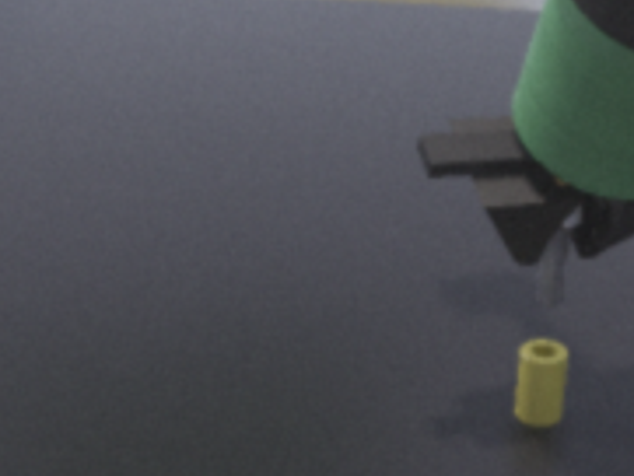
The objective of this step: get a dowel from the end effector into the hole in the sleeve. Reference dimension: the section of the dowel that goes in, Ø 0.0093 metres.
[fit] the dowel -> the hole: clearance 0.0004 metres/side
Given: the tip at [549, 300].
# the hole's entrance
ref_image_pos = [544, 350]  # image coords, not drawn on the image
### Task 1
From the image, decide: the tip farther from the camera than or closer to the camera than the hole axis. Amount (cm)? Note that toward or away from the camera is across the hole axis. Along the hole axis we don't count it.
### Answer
Hard to tell from this view: somewhere between 0.50 cm closer and 0.60 cm farther. I'd look again from closer, or from another side.
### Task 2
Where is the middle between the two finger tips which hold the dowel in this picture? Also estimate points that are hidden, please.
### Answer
[552, 246]
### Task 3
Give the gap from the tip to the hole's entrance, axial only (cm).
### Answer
1.96
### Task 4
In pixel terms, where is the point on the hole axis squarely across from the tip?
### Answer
[549, 300]
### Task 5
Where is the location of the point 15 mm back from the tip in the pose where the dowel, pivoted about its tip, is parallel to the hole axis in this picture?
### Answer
[553, 260]
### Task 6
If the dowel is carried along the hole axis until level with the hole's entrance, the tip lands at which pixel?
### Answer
[544, 350]
